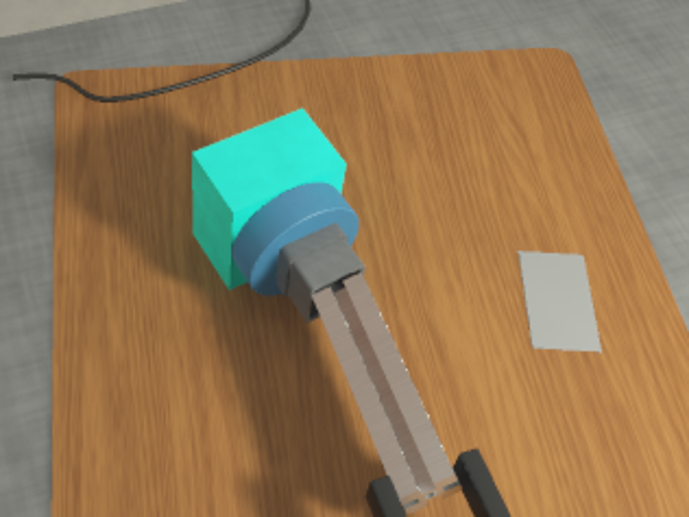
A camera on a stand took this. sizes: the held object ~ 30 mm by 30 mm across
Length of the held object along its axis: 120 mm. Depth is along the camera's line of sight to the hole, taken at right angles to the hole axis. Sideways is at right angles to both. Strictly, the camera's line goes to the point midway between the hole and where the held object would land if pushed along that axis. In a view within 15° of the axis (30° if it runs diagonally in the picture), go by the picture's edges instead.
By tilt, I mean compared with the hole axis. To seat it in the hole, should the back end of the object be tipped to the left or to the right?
right
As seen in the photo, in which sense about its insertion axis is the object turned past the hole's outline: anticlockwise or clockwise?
anticlockwise
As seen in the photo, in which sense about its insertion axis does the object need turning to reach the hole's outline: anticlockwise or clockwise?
clockwise
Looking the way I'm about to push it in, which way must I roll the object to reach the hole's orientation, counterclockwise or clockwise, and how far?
Clockwise, 21°.
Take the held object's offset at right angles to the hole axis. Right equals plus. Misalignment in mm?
3 mm
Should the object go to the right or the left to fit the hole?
It should go to the left.
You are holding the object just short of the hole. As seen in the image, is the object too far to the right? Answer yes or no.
Yes
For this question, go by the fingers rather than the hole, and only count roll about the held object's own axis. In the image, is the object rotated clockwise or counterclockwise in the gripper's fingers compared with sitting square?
counterclockwise
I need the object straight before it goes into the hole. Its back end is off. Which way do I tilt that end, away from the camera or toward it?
Away from the camera.
